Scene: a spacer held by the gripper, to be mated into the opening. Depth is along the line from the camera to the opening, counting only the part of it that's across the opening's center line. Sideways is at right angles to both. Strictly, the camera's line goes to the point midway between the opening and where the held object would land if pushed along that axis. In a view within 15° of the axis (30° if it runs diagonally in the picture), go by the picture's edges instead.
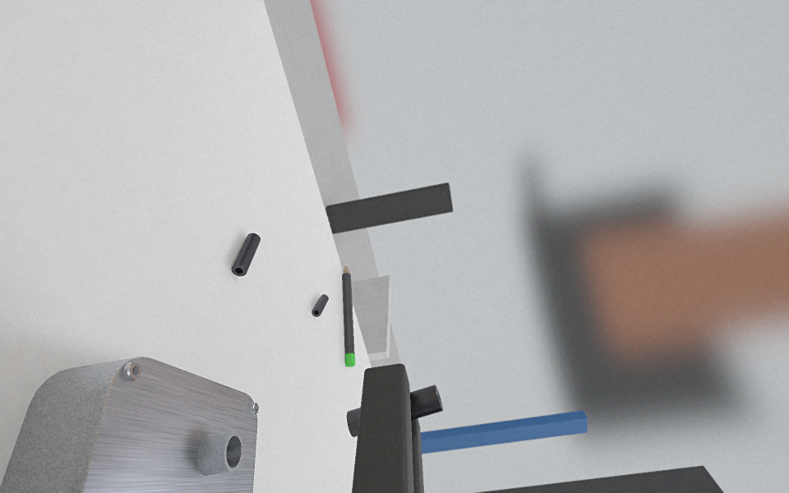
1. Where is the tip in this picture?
(351, 424)

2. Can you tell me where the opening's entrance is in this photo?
(234, 451)

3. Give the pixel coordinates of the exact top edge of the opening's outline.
(234, 435)

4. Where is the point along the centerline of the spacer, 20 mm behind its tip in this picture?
(408, 406)

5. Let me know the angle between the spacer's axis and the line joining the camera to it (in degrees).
73

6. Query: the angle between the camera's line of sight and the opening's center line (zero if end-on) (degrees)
61

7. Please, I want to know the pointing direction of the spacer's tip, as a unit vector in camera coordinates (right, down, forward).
[-0.95, 0.31, 0.07]

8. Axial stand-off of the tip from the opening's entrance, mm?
40.5 mm

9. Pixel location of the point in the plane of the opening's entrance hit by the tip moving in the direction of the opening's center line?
(235, 440)

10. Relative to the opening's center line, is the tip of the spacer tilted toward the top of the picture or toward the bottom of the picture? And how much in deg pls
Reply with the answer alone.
8 deg down

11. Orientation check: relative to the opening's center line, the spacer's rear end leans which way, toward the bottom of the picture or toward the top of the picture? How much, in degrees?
8 deg up

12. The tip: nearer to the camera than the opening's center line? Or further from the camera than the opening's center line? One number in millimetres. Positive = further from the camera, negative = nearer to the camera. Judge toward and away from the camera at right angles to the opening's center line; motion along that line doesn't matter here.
0.6

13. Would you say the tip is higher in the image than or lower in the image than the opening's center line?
higher

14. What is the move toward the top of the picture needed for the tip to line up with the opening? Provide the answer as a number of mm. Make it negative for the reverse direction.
-3.4
